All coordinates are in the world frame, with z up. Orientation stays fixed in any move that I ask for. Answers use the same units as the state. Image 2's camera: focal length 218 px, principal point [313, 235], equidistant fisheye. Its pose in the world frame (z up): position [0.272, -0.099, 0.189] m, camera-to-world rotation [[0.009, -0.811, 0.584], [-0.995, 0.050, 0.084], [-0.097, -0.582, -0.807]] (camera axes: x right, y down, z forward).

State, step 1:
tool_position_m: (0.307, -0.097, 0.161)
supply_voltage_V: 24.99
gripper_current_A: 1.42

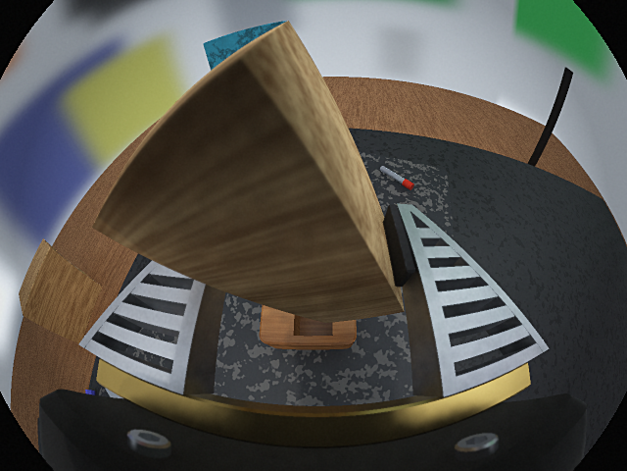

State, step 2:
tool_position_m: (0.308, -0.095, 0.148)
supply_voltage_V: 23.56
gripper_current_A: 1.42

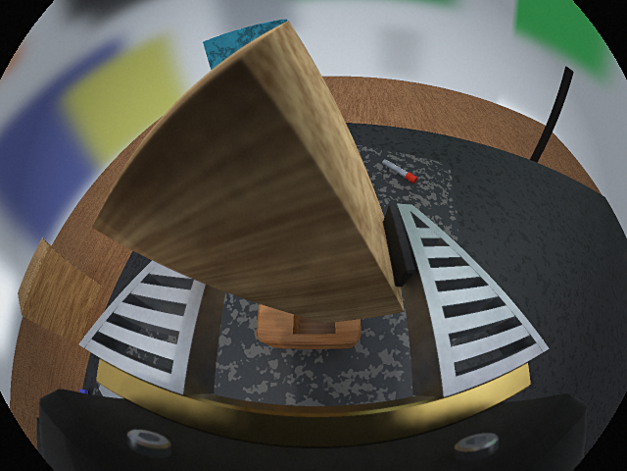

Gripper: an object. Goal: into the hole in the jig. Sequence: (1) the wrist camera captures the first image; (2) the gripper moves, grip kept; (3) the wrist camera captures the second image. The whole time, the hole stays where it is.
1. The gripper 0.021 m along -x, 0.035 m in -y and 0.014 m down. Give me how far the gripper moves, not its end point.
(-0.021, -0.035, -0.014)
